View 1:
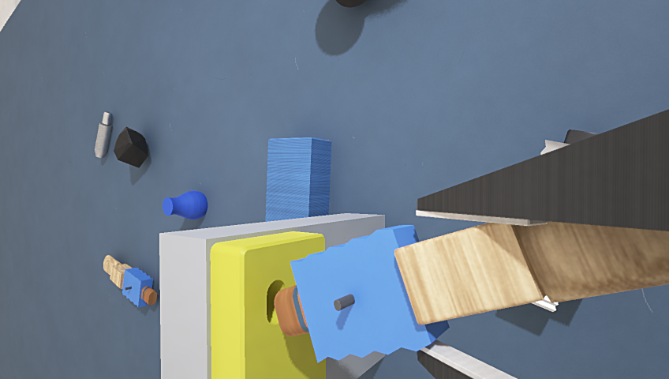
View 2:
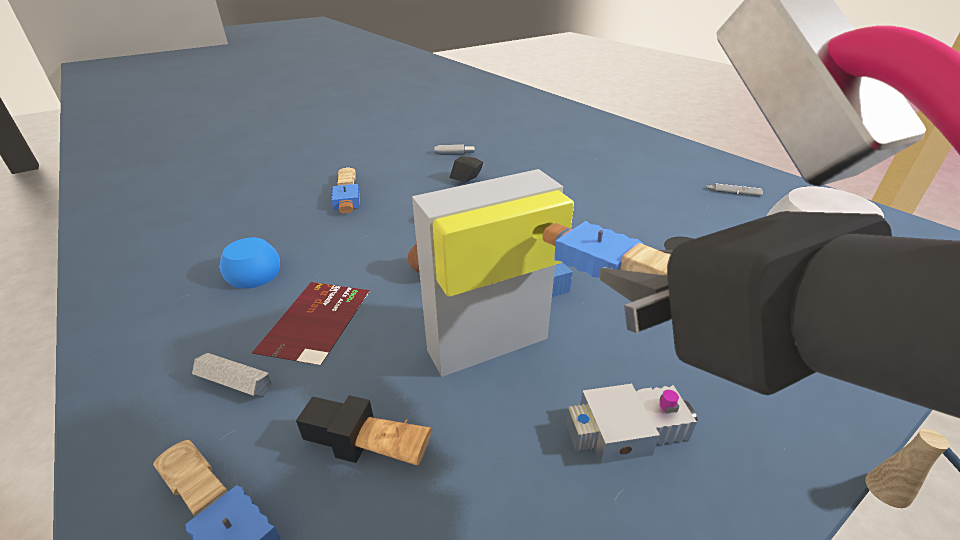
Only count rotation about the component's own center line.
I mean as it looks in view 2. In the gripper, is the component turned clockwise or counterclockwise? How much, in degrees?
0°
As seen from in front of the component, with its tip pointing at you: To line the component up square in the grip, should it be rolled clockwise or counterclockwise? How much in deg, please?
0°
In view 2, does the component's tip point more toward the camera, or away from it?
away
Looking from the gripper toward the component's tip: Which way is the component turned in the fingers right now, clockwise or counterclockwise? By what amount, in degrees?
0°
